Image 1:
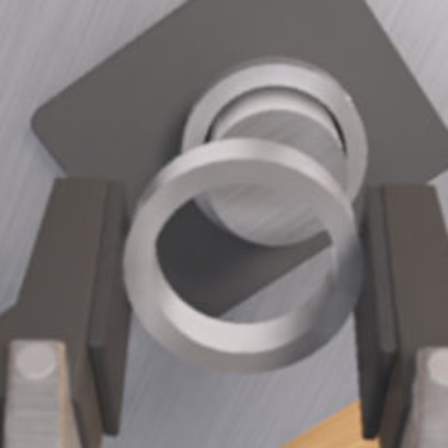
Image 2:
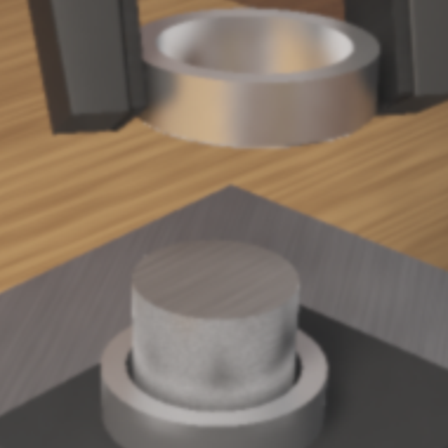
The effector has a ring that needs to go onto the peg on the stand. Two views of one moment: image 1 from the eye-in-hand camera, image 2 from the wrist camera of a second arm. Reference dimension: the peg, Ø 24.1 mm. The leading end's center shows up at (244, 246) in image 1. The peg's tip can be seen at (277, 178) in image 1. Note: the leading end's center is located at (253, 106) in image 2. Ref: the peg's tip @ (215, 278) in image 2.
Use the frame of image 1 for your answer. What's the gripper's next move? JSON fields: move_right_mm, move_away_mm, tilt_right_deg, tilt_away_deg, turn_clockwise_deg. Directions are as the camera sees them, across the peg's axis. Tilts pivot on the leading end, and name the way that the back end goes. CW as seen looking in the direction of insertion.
{"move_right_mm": 5.9, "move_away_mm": -3.0, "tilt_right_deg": 1, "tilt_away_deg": -4, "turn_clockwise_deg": 0}
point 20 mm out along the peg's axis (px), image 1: (281, 216)
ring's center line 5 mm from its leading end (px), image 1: (243, 260)
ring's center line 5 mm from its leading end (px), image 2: (253, 69)
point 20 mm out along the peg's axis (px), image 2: (217, 146)
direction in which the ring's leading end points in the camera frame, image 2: [-0.02, 0.83, 0.56]
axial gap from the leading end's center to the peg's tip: 24.0 mm
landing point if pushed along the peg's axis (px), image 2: (248, 263)
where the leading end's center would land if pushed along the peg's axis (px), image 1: (243, 197)
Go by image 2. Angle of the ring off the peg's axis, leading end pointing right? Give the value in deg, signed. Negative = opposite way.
0
